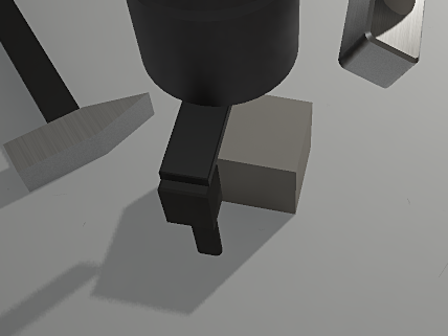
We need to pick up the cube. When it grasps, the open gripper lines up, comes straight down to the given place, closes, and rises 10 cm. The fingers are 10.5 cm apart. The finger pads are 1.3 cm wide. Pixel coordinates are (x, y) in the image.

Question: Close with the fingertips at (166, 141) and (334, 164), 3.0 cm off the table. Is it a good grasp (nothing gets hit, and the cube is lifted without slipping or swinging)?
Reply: Yes
